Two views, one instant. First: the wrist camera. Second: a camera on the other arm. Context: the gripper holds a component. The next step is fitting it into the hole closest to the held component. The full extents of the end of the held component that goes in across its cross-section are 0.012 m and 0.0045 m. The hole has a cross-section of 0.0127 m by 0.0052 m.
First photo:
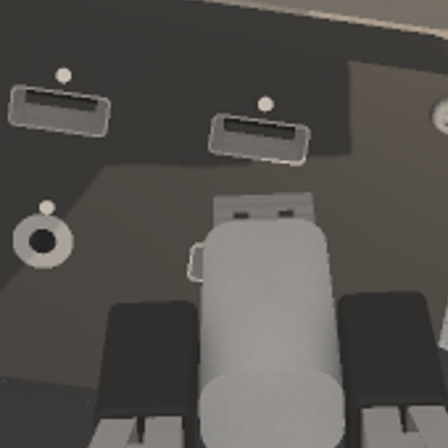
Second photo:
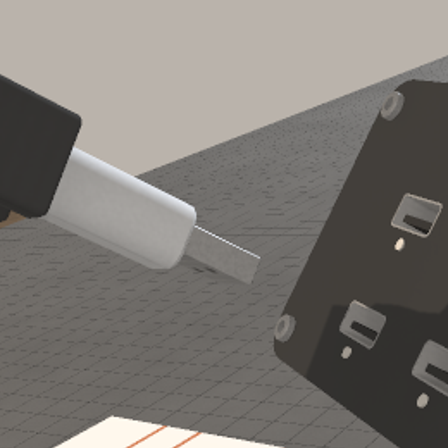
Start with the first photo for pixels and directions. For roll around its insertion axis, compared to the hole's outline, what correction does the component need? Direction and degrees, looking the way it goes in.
Clockwise 11°
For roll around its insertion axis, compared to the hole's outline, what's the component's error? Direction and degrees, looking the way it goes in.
Counterclockwise 11°
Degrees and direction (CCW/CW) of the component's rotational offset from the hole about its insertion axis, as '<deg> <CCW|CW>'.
11 CCW
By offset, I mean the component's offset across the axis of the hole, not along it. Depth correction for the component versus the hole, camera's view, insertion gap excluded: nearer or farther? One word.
farther
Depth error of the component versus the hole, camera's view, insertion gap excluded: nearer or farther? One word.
nearer
